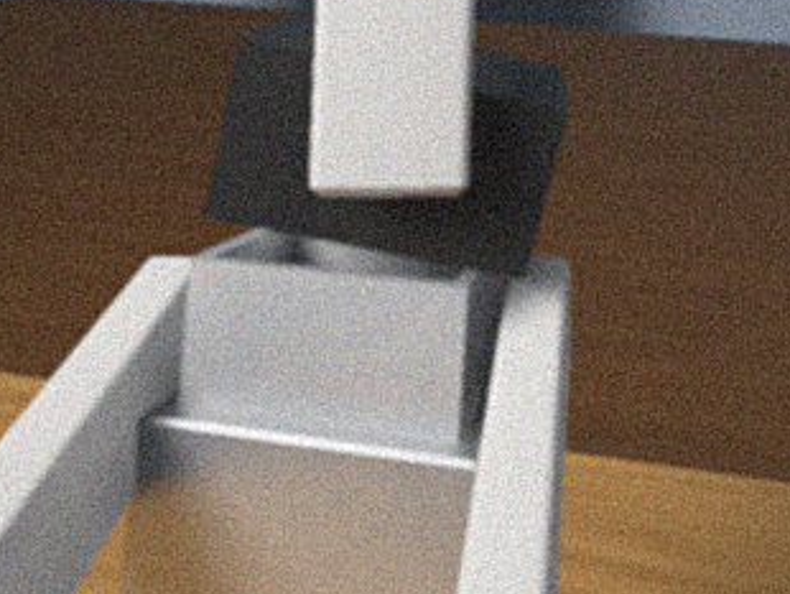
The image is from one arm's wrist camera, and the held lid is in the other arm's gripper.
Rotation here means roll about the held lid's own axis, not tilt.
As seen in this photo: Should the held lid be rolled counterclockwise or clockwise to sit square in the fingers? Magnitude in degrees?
Counterclockwise, 2°
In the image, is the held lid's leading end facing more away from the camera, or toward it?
Away
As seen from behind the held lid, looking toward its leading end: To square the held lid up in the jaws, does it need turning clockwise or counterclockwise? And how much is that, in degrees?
Counterclockwise, 2°
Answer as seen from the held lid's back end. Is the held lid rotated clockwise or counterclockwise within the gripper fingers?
Clockwise
